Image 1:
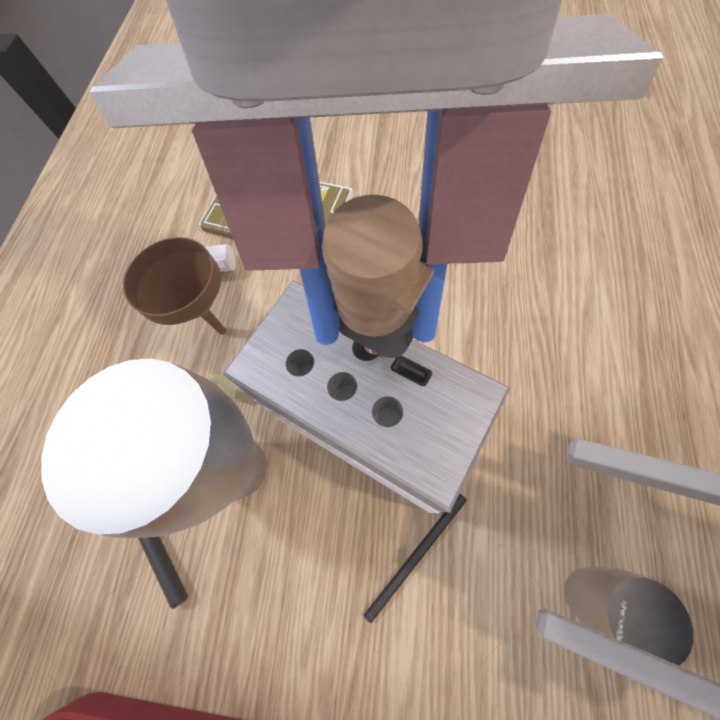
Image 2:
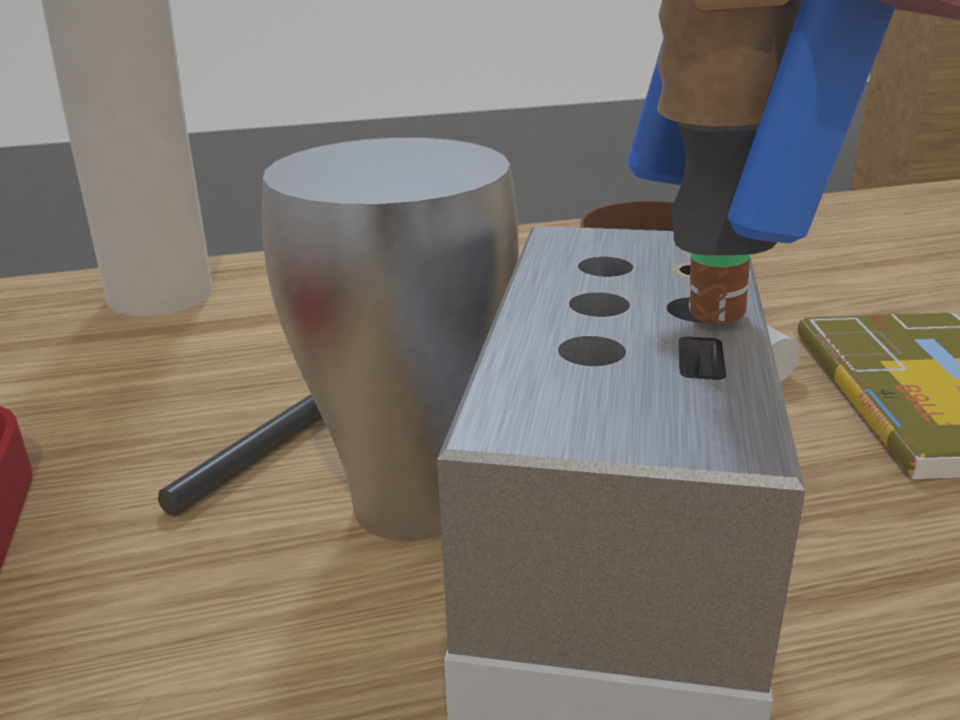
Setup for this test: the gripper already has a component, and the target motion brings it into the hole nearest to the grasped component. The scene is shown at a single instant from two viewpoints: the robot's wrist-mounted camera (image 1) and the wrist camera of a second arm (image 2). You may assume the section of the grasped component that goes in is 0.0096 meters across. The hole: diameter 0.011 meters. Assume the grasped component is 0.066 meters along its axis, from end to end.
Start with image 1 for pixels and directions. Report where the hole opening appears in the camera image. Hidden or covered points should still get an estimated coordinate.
[366, 347]
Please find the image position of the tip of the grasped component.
[376, 342]
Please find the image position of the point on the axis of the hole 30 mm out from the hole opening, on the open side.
[359, 307]
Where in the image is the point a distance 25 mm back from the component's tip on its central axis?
[374, 315]
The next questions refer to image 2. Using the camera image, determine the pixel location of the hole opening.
[697, 309]
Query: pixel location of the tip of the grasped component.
[717, 311]
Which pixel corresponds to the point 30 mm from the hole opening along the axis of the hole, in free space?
[714, 139]
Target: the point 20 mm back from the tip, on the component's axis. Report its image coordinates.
[723, 201]
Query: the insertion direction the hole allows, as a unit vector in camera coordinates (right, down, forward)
[0.02, 0.89, 0.46]
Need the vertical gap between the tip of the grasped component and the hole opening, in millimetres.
1
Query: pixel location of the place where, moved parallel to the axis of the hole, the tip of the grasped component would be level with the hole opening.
[716, 315]
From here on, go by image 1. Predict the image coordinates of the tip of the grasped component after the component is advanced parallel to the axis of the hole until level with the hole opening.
[376, 343]
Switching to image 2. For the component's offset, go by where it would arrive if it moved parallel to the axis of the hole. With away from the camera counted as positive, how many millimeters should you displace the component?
2 mm
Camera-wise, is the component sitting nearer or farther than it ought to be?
nearer
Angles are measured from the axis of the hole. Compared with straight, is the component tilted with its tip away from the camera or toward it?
It's tilted with its tip away from the camera.
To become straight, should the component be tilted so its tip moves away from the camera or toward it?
It should be tilted so its tip moves toward the camera.
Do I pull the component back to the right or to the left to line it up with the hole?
left
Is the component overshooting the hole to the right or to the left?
right
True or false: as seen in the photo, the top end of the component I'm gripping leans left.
True
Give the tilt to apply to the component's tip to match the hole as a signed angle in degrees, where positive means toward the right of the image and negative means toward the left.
-3°
